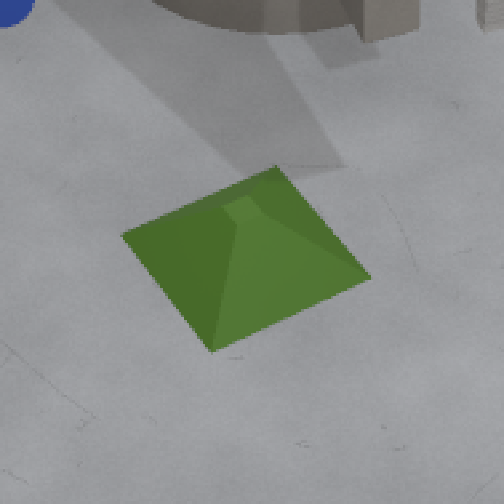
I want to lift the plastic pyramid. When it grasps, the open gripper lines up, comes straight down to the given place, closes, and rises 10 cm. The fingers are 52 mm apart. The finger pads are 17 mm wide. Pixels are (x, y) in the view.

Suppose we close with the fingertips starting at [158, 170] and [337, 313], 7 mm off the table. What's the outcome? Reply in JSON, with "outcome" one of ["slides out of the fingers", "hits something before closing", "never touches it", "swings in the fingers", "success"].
{"outcome": "slides out of the fingers"}
